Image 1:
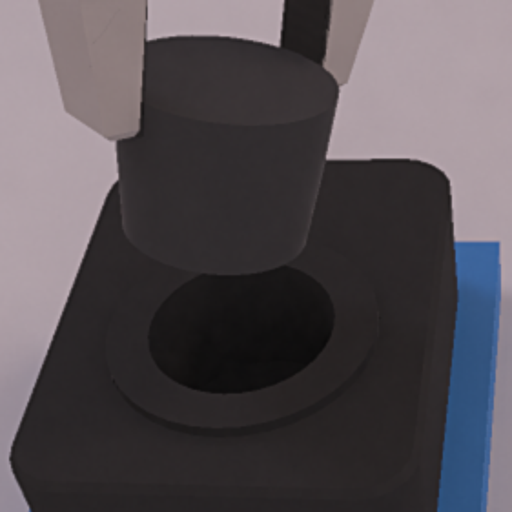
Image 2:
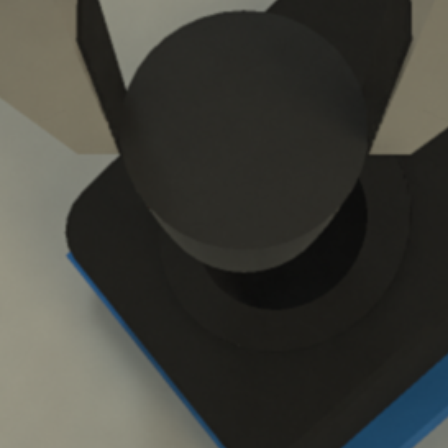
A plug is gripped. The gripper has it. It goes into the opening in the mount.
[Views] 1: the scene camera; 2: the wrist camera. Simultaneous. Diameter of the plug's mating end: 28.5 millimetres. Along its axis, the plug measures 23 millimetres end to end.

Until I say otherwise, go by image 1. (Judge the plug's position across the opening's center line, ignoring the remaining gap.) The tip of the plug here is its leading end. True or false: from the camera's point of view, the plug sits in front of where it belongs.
False
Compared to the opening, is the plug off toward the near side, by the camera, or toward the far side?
Toward the far side, 0.8 mm.
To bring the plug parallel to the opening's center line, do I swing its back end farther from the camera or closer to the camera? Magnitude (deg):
9.0° closer
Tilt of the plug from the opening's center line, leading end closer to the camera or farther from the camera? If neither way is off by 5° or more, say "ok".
Closer
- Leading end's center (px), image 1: (215, 228)
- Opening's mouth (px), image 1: (241, 325)
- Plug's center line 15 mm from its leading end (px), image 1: (222, 130)
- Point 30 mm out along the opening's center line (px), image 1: (203, 165)
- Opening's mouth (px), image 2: (279, 221)
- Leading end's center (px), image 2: (244, 183)
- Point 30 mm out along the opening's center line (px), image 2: (216, 164)
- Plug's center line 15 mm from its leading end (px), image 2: (244, 148)
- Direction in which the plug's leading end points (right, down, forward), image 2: [0.00, 0.13, 0.99]
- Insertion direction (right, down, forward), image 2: [0.31, 0.14, 0.94]
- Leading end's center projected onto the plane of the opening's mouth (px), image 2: (279, 216)
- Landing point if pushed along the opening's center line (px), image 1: (237, 321)
